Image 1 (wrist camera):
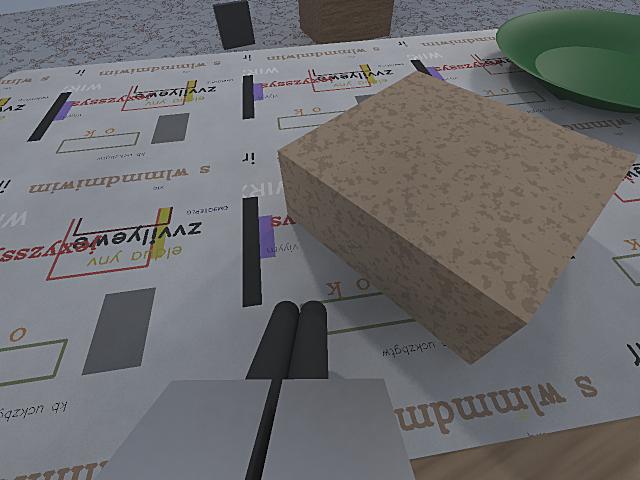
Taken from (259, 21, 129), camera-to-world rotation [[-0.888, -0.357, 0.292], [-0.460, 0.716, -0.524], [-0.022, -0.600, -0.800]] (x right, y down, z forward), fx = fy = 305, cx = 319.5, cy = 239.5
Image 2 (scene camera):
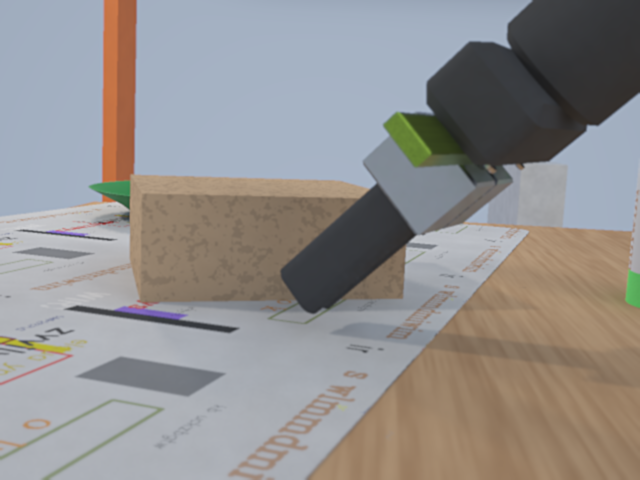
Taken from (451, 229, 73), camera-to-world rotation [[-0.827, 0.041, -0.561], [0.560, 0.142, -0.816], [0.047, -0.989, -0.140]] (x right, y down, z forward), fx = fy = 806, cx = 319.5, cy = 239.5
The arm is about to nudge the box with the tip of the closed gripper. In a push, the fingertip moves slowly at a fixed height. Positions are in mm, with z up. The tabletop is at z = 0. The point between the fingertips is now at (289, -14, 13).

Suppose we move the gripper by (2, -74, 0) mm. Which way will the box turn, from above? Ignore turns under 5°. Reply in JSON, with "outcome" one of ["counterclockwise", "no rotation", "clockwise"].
{"outcome": "clockwise"}

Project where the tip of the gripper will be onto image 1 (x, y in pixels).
(366, 200)

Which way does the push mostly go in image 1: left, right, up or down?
up

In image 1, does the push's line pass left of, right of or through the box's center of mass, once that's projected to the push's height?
Left of it

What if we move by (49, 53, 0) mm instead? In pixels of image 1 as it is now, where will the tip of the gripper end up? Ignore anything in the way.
(103, 394)

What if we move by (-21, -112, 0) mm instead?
(430, 170)
